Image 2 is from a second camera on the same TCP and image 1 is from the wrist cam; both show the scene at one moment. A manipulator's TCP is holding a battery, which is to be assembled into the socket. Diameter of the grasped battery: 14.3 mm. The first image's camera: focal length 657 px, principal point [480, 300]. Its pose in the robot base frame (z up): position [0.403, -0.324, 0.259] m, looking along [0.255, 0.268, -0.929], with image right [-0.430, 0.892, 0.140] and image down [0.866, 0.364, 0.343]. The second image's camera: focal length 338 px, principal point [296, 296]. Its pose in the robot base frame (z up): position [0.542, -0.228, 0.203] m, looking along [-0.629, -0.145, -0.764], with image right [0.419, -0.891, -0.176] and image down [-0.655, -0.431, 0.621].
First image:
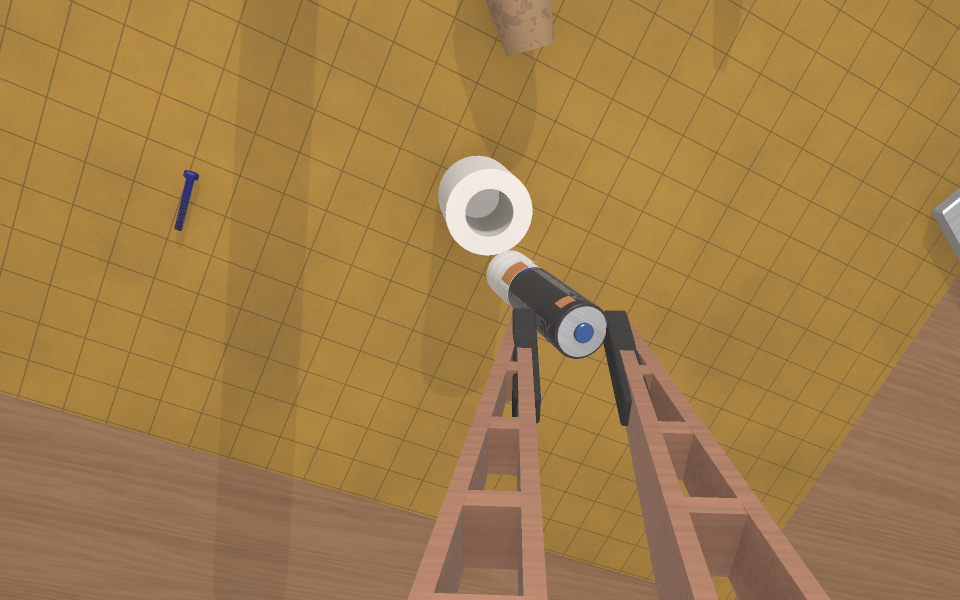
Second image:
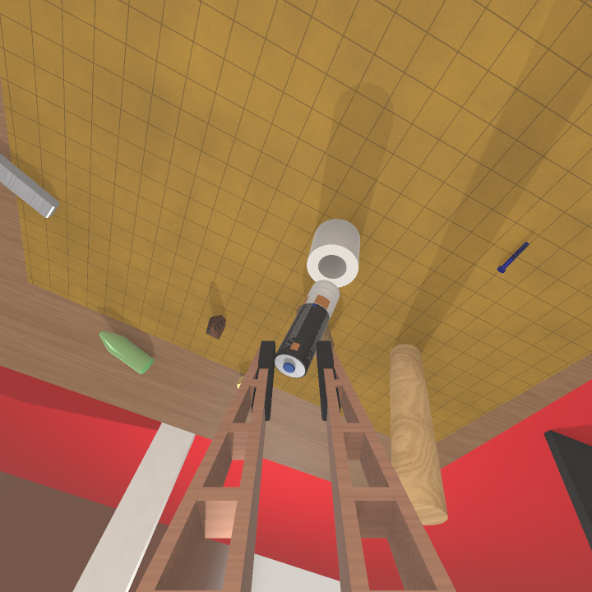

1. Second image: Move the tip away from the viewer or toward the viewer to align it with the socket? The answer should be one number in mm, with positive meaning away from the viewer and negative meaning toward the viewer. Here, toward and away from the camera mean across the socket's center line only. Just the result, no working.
10.2

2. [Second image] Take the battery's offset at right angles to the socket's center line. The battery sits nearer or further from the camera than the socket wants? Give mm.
Nearer, 10.2 mm.
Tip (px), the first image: [508, 272]
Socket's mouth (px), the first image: [489, 213]
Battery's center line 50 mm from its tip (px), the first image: [582, 332]
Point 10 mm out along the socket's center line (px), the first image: [493, 219]
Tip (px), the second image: [326, 291]
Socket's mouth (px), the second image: [332, 267]
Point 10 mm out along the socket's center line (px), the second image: [330, 276]
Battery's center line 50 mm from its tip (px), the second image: [289, 366]
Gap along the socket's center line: 37.0 mm
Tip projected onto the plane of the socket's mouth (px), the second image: [333, 252]
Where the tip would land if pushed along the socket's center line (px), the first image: [489, 241]
